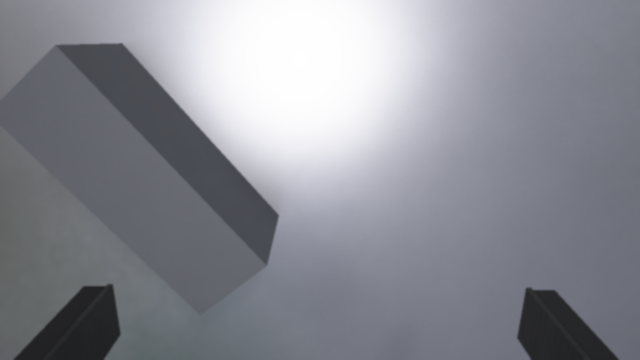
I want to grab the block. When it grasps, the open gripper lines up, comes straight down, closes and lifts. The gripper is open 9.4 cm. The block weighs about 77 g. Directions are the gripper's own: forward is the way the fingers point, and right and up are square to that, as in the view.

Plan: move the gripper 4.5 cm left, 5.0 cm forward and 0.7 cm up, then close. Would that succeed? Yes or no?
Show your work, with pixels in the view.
Open fingertips: [46, 201] and [325, 203]
Their height above the table: 1.7 cm
Way in: clear.
The fingers overlap it by 2.2 cm from their tips.
Width at the pads: 4.4 cm
Once gripped, the pads press on it about 5° from head-on.
Weight: about 77 g
Center of mass: [159, 173], 1.4 cm horizontally from the middle of where it's gripped
The pads can hold that.
Answer: Yes

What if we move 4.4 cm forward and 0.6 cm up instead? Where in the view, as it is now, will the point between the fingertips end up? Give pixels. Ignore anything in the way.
[319, 214]

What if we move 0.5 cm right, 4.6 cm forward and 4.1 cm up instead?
[335, 104]

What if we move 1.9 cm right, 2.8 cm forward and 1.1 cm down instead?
[383, 287]
